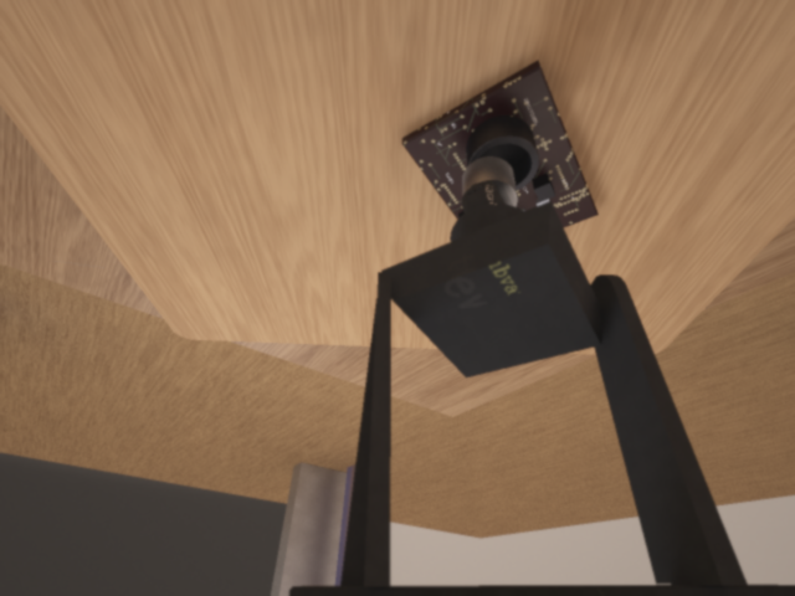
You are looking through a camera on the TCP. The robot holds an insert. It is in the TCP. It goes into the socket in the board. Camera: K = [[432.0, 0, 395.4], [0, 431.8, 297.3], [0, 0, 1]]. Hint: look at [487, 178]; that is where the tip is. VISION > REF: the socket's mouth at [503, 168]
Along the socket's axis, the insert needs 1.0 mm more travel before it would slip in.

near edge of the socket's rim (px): [500, 144]
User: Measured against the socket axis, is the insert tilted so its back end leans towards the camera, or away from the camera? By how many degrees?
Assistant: towards, 5 deg
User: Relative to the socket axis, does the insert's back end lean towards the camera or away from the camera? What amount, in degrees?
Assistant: towards, 5 deg
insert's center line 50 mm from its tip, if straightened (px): [500, 271]
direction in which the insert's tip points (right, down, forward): [0.09, -0.75, 0.65]
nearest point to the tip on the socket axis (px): [503, 169]
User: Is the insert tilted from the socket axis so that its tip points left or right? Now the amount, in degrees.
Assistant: right, 1 deg
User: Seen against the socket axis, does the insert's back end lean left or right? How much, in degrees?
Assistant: left, 1 deg
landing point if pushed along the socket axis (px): [487, 176]
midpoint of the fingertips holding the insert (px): [492, 280]
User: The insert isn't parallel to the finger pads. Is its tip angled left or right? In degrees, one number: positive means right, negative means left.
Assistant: 6
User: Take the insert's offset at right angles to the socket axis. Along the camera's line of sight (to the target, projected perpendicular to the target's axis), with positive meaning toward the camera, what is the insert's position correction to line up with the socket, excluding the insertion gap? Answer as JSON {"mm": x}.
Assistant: {"mm": 2}
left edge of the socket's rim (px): [475, 174]
